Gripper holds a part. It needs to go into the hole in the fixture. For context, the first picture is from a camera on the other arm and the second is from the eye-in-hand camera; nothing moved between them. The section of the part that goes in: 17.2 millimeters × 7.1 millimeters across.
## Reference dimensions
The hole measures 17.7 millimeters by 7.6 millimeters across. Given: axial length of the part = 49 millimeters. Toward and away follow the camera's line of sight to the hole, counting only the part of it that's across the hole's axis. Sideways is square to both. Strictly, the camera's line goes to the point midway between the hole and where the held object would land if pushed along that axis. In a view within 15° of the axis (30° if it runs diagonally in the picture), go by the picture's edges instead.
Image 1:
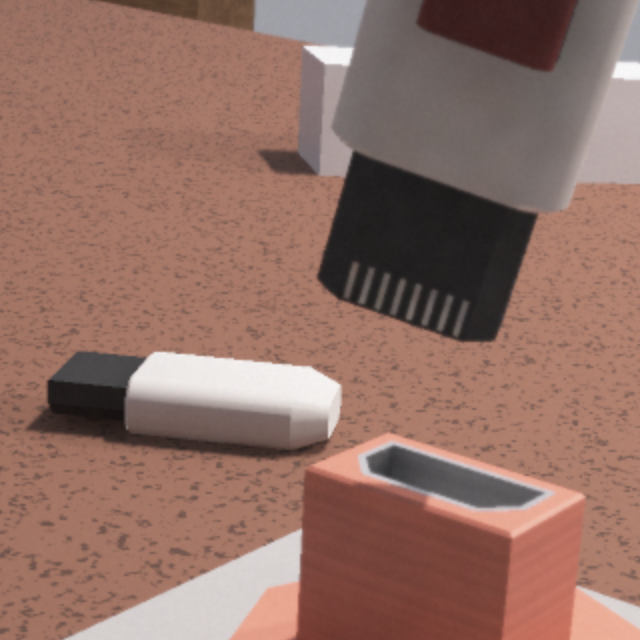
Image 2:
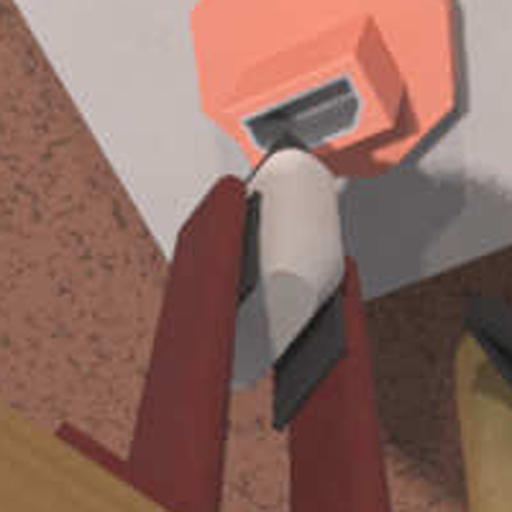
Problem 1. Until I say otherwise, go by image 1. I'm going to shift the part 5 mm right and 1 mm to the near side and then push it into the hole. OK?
No. Tilt the part's back end 12.4° left and 5.0° to the far side, pivoting on its tip. Turn it 25.2° clockwise, as seen from its back end. Then make that move, and guide it straight in.
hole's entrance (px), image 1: (445, 479)
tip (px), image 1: (406, 309)
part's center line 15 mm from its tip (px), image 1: (453, 158)
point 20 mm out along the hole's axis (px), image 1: (462, 275)
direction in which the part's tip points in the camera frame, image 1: [-0.32, 0.87, 0.37]
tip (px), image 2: (268, 189)
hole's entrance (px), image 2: (306, 120)
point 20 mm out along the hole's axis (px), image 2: (282, 177)
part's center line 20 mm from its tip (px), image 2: (266, 237)
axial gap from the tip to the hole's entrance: 16 mm
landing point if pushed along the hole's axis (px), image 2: (288, 142)
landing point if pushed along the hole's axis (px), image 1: (395, 473)
